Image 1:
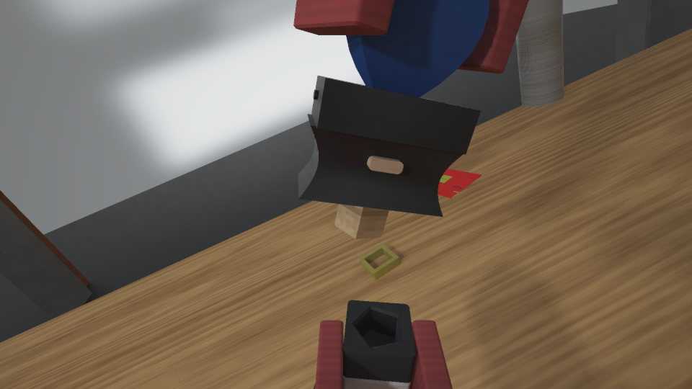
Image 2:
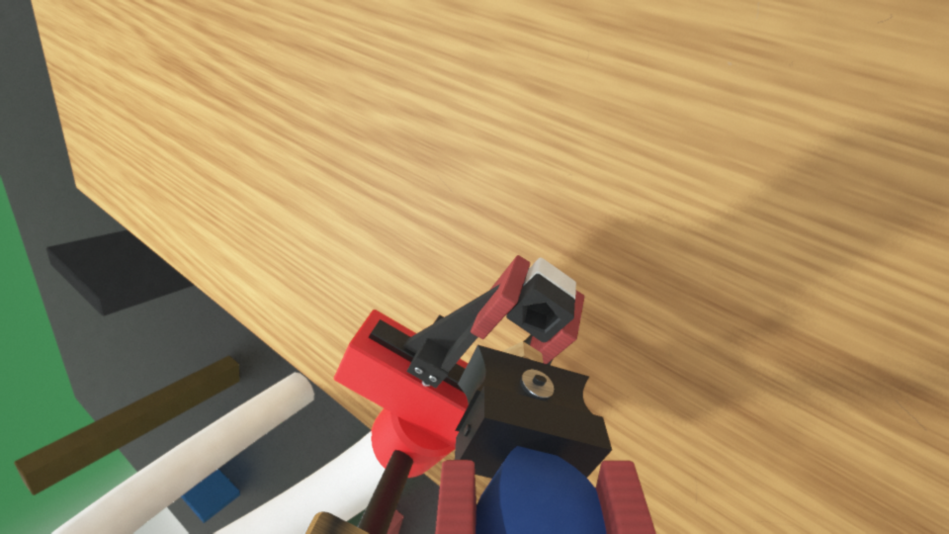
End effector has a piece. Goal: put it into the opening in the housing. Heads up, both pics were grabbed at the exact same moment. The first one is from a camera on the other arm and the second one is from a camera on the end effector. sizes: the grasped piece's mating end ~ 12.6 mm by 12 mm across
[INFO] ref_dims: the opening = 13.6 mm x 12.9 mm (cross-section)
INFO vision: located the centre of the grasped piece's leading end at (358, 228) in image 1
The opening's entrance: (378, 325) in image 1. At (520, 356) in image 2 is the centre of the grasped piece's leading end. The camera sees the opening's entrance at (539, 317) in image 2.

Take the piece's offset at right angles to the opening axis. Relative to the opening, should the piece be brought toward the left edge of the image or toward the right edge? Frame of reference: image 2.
It should be brought toward the right edge.
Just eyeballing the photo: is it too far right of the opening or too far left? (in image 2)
It's too far left.
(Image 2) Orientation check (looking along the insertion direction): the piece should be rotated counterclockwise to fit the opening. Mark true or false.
False
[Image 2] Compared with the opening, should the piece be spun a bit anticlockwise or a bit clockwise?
clockwise
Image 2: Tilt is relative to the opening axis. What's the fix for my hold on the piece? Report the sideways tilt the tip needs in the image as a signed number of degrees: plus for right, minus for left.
12°
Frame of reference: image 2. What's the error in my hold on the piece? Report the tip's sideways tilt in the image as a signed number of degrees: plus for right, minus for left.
-12°
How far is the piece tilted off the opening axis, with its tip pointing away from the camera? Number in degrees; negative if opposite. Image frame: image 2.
1
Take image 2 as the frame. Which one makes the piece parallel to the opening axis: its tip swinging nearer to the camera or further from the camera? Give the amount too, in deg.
1° nearer
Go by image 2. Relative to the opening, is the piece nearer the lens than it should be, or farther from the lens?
Nearer
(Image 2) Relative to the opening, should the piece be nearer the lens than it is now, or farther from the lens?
Farther
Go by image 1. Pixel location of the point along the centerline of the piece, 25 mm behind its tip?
(380, 135)
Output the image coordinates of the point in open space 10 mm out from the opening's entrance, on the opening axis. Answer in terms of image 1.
(380, 300)
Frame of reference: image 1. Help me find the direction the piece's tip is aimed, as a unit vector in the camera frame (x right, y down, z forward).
[-0.20, 0.92, 0.34]
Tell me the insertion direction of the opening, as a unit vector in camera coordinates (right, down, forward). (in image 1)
[-0.01, 0.90, 0.44]
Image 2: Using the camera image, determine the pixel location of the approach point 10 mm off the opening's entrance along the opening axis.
(536, 334)
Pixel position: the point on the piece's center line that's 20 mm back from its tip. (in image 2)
(525, 408)
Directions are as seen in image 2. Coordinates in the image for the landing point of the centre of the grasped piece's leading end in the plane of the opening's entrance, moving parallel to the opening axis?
(532, 299)
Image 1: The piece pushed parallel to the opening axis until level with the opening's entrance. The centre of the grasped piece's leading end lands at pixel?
(355, 311)
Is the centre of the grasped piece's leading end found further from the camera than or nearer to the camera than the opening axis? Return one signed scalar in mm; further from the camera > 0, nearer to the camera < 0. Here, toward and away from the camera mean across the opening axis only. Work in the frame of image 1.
4.7
